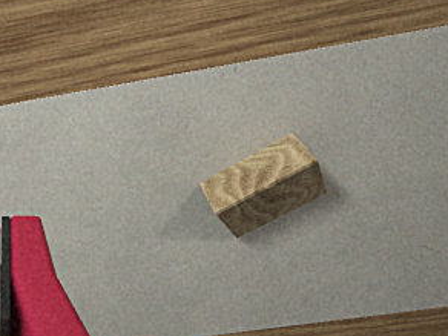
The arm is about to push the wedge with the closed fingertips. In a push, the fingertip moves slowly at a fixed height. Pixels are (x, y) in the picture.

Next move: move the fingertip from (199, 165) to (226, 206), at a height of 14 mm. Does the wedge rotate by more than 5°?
Yes

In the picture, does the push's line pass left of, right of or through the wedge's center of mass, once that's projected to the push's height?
Left of it

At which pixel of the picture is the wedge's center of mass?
(263, 189)

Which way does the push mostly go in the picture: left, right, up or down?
down
